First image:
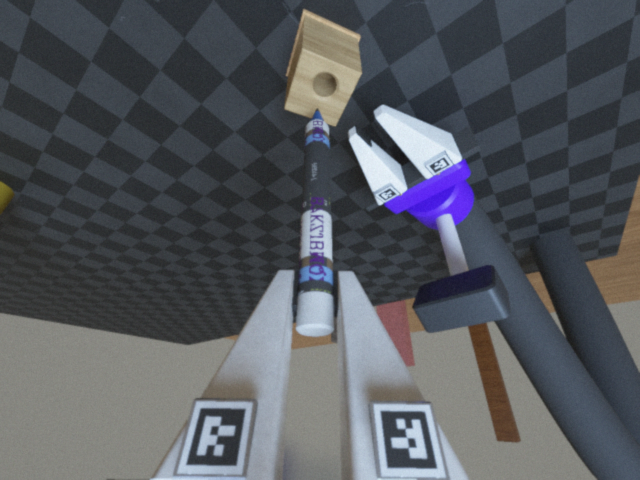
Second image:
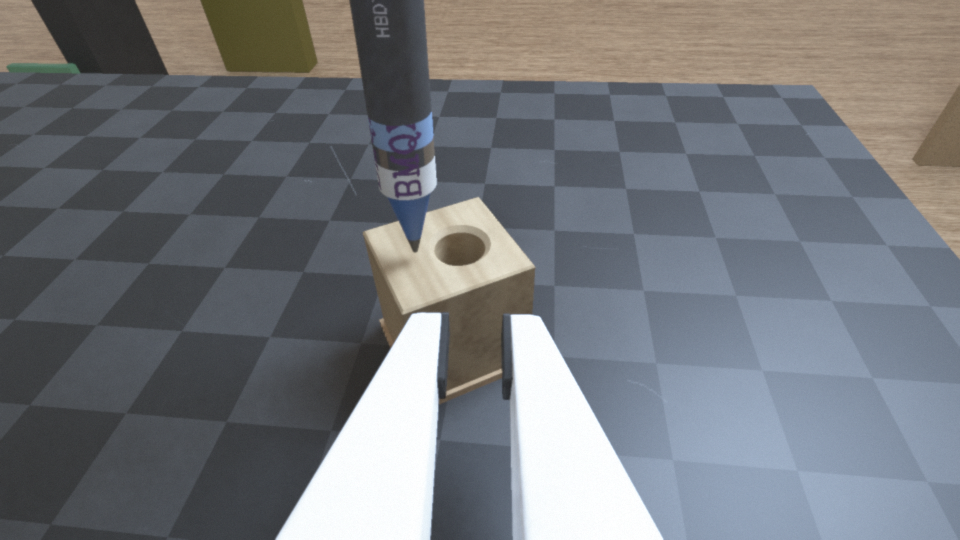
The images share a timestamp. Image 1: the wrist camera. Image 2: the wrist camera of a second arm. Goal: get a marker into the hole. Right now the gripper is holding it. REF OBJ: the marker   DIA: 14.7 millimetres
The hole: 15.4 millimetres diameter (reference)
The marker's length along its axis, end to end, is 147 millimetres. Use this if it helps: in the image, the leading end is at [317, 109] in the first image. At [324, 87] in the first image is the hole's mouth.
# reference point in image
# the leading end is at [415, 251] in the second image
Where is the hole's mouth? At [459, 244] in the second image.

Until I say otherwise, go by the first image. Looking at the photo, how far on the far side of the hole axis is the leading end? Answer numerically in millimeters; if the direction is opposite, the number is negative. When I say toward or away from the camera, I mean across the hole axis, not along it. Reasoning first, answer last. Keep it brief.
The first image: leading end at [317, 109], hole at [324, 87]
The second image: leading end at [415, 251], hole at [459, 244]
Let g be the gap along the axis, d the offset away from the first image's camera, and s the offset to the right in the first image
s ≈ -4.5 mm
In the first image it looks 12.7 mm out along the axis: 0.5 g + 0.86 d + 0.02 s = 12.7
In the second image it looks -0.9 mm out along the axis: 0.76 g - 0.43 d - 0.49 s = -0.9
Solving: g = 3.3 mm, d = 13.0 mm
=> 13.0

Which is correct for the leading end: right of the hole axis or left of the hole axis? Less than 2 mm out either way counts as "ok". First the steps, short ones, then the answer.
Leading end at [317, 109], hole at [324, 87]
Gap along the axis ≈ 3.2 mm
Pushed straight in, it lands at [317, 106]
Its miss has a component of 6.9 px left
Scale that way ≈ 1.54 px/mm
Offset = 6.9 / 1.54 = 4.5 mm
=> left

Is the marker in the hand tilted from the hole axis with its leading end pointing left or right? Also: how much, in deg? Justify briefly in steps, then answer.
Leading end at [317, 109]
50 mm back along its center line: [316, 160]
If it were straight, that would be at [316, 163]
The difference has a component of 0.4 px right
At about 1.75 px/mm, that's 0.4 / 1.75 = 0.2 mm
Its back end leans asin(0.2 / 50) = 0° that way
=> 0°

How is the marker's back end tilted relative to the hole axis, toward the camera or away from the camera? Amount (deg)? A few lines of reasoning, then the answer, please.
If it were straight, the marker would be seen about 34° from end-on
It's seen about 32° from end-on
Its back end leans 34 - 32 = 2° toward the camera, so its leading end points away from the camera
=> toward, 2°

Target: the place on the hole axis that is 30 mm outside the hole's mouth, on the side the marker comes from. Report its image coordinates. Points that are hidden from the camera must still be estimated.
[324, 117]

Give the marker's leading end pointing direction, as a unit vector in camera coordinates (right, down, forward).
[0.01, -0.85, 0.53]

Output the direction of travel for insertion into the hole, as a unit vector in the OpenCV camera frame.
[0.01, -0.86, 0.50]

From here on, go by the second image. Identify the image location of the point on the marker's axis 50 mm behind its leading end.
[395, 76]

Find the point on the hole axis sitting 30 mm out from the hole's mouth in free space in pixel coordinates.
[452, 156]

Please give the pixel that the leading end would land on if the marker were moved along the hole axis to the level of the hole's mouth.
[416, 259]

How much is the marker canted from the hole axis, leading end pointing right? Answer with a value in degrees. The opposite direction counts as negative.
-2

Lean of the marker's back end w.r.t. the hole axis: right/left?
right
